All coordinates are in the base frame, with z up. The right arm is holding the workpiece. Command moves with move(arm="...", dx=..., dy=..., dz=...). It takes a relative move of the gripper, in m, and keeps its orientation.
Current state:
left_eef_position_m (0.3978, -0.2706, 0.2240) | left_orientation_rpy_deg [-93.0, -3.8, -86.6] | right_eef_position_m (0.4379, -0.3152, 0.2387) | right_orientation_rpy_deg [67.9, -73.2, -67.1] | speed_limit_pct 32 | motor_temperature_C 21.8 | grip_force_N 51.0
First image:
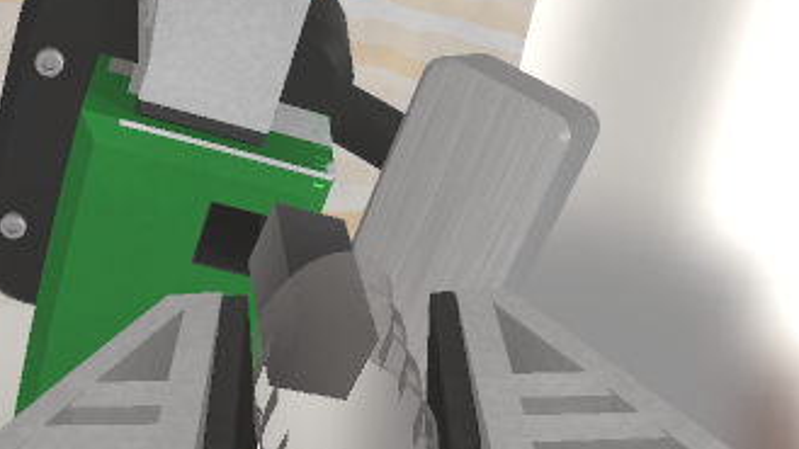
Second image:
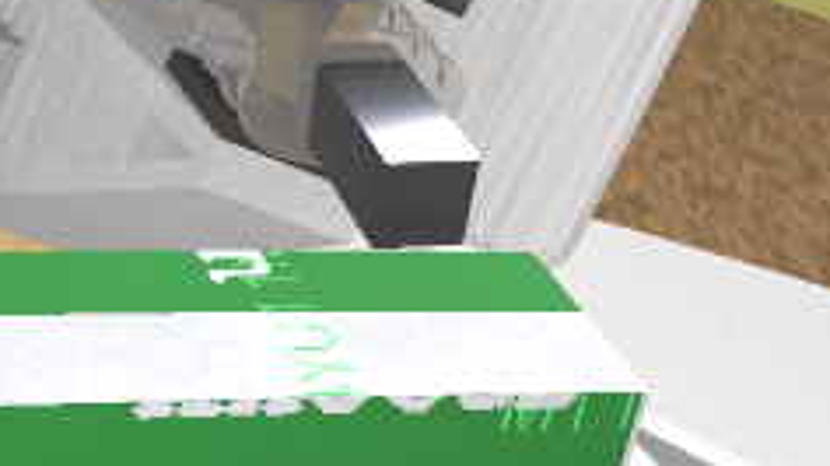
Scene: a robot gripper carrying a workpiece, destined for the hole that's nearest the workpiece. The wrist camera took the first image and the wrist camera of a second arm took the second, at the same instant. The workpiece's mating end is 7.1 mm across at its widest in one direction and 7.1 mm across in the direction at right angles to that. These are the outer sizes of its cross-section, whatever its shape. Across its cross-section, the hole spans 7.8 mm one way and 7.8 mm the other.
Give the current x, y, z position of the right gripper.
(0.4379, -0.3152, 0.2387)
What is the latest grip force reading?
51.0 N
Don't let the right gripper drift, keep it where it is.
move(arm="right", dx=0.0000, dy=0.0000, dz=0.0000)
